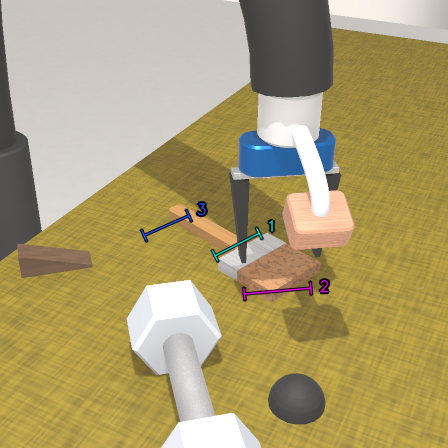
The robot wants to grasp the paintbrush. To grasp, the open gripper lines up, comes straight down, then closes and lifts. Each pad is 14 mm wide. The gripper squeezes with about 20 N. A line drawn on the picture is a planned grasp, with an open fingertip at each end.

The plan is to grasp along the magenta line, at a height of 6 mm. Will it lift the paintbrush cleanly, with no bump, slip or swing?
No

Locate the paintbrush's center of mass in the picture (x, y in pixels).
(247, 253)
